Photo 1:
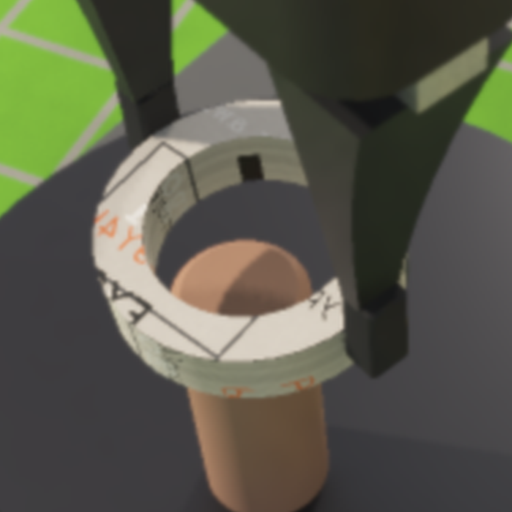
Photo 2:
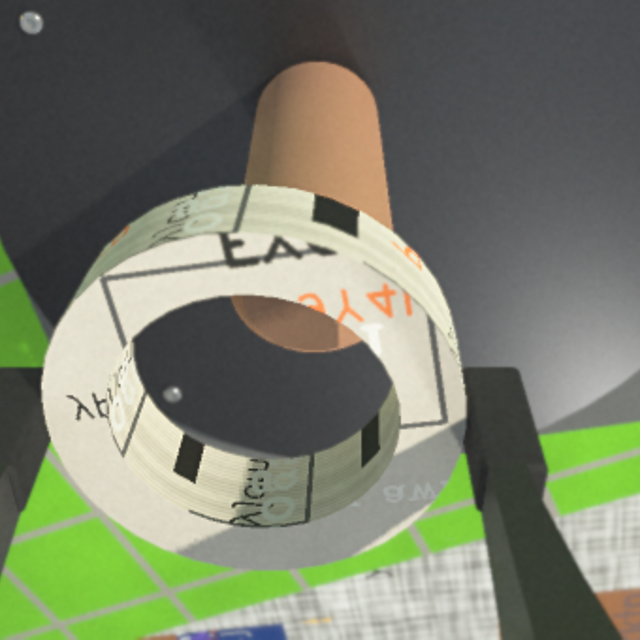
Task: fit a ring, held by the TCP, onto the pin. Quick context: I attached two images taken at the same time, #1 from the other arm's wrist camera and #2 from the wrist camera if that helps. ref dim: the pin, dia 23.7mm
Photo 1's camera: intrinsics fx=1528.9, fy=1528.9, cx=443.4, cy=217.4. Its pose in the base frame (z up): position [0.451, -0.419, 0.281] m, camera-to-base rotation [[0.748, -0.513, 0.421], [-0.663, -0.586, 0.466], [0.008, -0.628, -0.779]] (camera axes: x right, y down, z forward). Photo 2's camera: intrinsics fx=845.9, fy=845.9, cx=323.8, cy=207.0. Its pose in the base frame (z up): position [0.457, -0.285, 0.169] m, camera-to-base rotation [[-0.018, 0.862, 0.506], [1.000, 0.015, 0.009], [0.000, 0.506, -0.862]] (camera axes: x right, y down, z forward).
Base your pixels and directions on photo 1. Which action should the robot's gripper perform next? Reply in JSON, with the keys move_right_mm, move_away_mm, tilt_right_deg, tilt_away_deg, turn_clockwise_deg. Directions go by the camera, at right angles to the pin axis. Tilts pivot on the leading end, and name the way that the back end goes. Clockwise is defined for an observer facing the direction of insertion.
{"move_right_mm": -3.8, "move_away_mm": 4.8, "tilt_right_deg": 2, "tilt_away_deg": 4, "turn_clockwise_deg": 0}
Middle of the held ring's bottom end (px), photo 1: x=259, y=264
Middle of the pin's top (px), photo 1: x=239, y=289
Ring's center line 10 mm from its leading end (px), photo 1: x=252, y=229
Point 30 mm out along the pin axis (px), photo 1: x=220, y=172
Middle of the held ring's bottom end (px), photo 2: x=264, y=357
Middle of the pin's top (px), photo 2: x=313, y=294
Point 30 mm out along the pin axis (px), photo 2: x=310, y=462
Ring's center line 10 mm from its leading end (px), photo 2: x=254, y=409
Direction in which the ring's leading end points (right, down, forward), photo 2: [0.04, -0.44, 0.90]
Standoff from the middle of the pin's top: 12.1 mm
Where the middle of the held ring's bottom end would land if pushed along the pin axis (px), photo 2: x=269, y=299
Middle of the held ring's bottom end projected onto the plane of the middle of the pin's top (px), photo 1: x=266, y=309

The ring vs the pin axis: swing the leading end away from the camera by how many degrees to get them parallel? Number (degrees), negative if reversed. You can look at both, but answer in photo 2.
-4

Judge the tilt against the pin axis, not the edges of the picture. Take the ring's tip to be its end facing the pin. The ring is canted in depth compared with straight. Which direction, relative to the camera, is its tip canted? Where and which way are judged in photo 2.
Away from the camera

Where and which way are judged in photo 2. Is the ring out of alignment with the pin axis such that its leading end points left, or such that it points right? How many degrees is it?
3° right

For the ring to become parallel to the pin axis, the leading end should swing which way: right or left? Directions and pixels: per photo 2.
Left

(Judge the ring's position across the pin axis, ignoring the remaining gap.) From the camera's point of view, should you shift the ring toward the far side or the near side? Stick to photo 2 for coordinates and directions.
The near side
